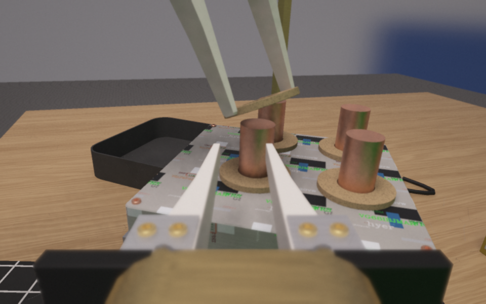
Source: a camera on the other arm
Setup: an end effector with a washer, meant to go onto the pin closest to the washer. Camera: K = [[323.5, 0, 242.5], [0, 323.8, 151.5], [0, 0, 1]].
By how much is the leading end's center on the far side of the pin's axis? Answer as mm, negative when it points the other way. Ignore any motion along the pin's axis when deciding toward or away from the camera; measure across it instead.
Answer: -3.7
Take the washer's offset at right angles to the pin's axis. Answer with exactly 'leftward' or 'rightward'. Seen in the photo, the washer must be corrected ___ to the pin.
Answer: leftward
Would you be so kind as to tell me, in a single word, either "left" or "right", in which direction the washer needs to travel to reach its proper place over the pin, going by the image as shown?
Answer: left
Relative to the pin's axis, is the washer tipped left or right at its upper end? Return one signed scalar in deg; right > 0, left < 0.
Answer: -22
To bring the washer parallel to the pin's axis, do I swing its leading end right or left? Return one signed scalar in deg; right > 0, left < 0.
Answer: -22
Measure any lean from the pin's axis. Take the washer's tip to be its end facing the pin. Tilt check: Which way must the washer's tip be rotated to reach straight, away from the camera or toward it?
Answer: The tip must be rotated 12° away from the camera.
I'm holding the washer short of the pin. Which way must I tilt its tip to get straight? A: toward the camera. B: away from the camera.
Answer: B
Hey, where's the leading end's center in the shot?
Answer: (261, 106)
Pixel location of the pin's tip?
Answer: (257, 123)
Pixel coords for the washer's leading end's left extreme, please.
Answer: (225, 118)
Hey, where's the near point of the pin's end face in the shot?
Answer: (257, 129)
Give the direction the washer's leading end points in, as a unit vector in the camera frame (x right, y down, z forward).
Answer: [0.32, 0.93, 0.16]
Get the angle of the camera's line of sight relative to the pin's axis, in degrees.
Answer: 72°
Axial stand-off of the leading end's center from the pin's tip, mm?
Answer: 12.5 mm
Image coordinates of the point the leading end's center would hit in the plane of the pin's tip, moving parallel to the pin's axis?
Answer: (260, 125)
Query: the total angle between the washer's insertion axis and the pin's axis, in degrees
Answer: 25°
